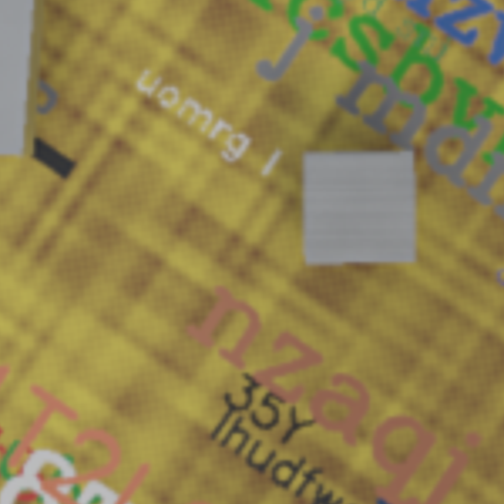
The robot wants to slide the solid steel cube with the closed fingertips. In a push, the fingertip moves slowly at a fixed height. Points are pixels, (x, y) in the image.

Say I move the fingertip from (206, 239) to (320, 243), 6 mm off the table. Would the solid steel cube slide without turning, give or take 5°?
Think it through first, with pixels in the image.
In the image, it goes mostly right.
The center of mass is at (358, 205).
The push's line passes below the center of mass.
Pushing right, below the center of mass, turns it counterclockwise.
Answer: No
